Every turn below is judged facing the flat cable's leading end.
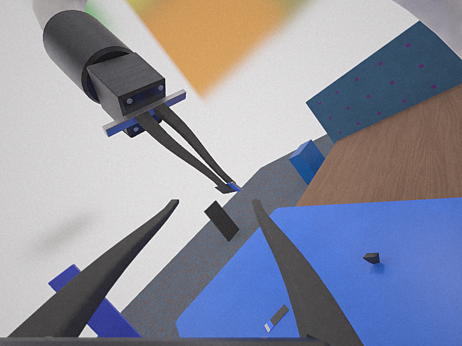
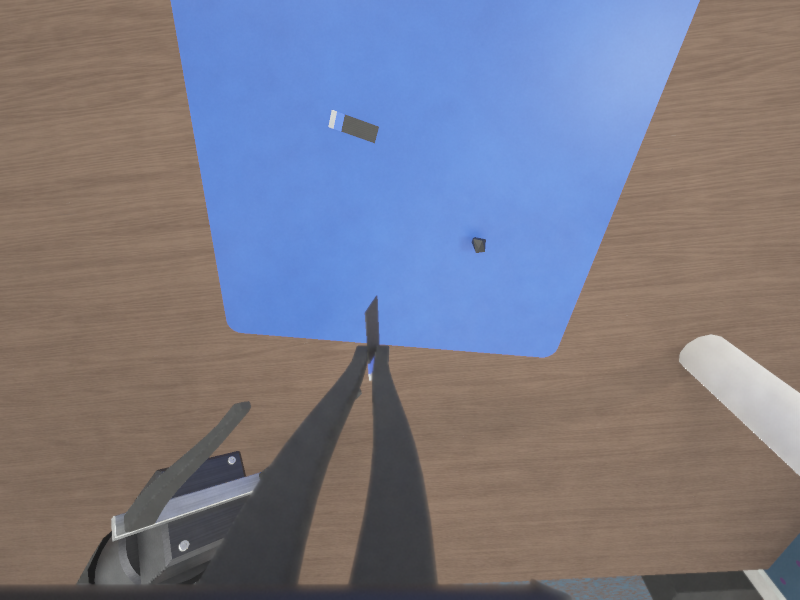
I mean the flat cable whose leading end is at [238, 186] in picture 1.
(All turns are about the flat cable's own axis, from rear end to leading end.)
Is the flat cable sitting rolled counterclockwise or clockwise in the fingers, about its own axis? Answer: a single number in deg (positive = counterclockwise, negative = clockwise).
18
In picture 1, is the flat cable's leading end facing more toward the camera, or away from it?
toward
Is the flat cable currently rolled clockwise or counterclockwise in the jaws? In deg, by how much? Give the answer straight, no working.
18° counterclockwise
